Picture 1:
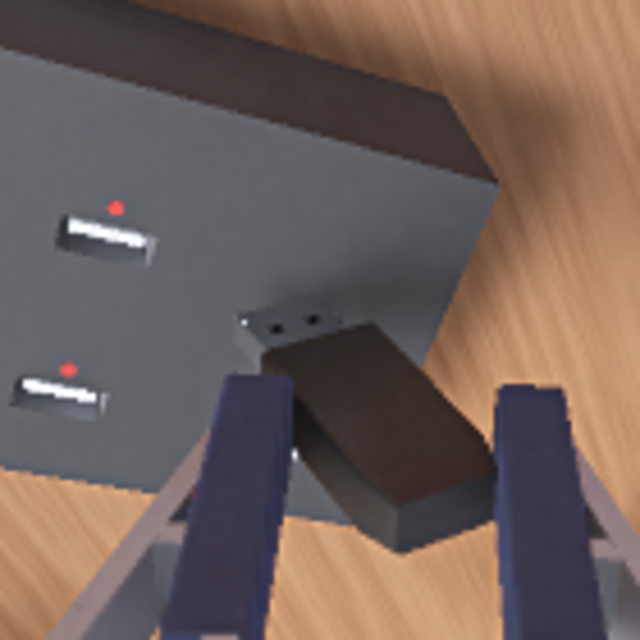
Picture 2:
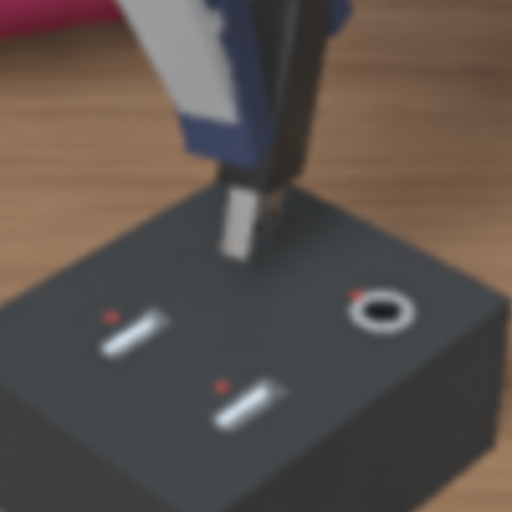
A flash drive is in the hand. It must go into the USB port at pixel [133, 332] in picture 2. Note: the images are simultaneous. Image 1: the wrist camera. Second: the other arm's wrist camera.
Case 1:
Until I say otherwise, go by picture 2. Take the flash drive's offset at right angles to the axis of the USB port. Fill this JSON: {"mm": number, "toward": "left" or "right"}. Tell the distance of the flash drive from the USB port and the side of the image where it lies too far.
{"mm": 19, "toward": "right"}

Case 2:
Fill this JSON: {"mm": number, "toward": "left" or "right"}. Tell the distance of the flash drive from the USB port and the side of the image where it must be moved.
{"mm": 19, "toward": "left"}

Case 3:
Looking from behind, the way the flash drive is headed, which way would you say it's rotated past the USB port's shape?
Counterclockwise.

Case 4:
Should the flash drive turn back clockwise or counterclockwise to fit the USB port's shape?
clockwise

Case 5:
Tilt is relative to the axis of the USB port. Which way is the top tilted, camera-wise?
Away from the camera.

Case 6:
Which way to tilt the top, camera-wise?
Toward the camera.

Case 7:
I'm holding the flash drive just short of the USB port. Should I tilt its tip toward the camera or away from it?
Away from the camera.

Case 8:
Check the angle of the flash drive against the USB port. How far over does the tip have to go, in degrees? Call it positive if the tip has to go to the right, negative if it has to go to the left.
+11°

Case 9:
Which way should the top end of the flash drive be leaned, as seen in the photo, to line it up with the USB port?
Left

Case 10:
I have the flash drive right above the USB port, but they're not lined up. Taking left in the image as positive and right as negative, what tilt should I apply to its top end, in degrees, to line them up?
11°

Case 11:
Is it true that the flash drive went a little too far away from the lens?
Yes

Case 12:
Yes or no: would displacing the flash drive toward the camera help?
Yes

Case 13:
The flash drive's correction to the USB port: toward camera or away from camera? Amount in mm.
Toward camera, 14 mm.
